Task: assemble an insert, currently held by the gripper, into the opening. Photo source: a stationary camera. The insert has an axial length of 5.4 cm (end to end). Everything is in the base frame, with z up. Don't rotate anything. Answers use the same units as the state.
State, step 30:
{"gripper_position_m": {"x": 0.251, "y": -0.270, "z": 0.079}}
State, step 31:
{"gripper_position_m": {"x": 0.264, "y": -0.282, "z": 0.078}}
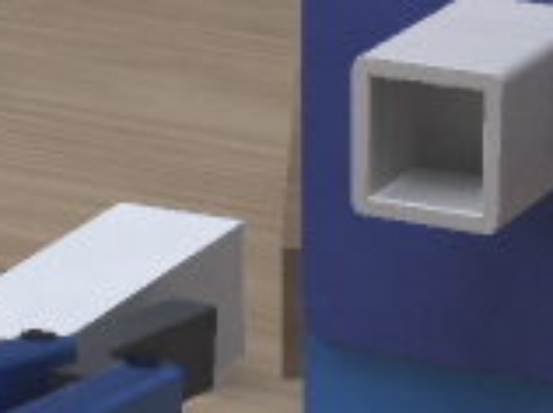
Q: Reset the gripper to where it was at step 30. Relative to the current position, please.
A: {"x": -0.013, "y": 0.012, "z": 0.001}

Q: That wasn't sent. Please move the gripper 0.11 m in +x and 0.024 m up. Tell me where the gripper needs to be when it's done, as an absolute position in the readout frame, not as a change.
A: {"x": 0.374, "y": -0.282, "z": 0.102}
